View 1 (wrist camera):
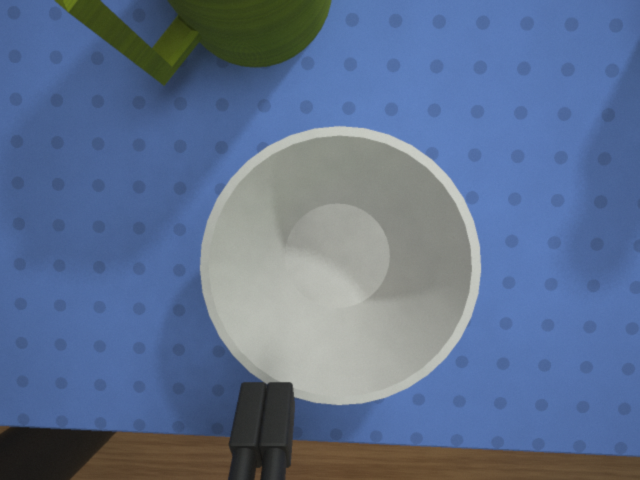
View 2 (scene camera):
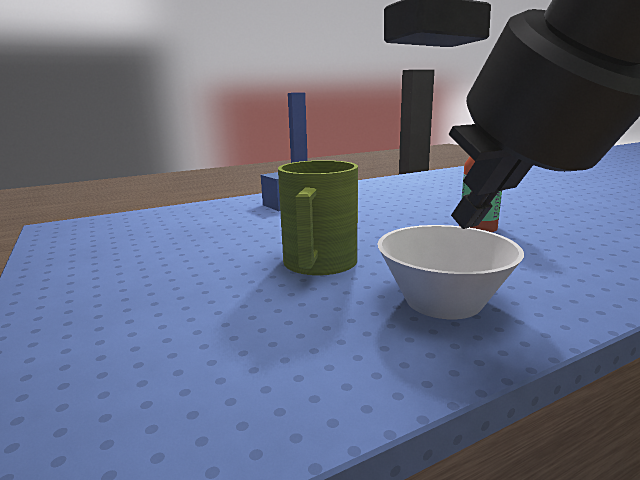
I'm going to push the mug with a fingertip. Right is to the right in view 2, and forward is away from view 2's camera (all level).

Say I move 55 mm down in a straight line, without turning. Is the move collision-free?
No
